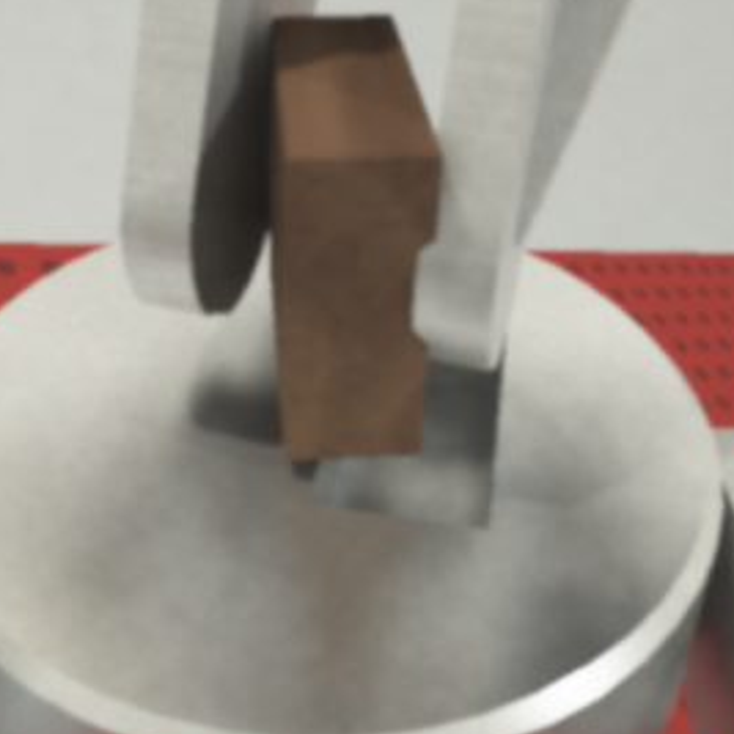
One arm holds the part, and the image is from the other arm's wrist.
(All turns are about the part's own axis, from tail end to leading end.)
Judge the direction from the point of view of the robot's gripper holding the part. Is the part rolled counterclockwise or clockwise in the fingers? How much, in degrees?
21° counterclockwise
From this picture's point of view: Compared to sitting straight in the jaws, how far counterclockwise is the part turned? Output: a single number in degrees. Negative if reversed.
+21
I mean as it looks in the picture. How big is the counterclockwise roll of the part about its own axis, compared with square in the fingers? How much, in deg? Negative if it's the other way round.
+21
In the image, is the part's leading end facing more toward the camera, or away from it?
Away
